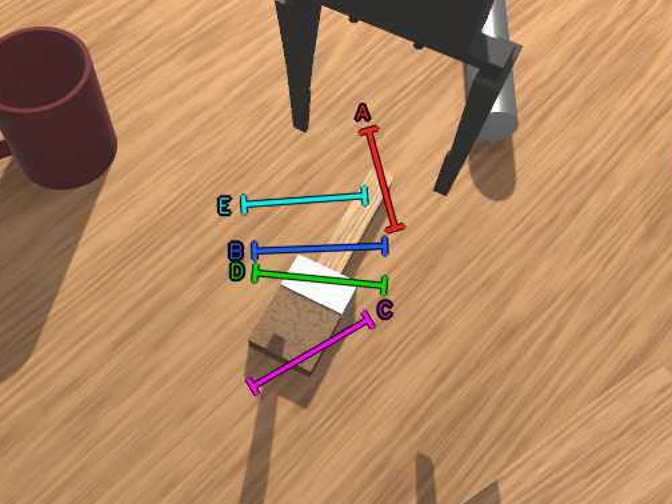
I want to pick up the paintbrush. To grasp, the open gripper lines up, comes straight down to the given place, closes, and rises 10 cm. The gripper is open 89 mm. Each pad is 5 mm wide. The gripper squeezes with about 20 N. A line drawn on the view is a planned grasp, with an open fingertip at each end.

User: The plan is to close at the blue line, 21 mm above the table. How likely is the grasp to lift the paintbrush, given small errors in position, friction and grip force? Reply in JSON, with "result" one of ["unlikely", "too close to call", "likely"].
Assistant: {"result": "unlikely"}
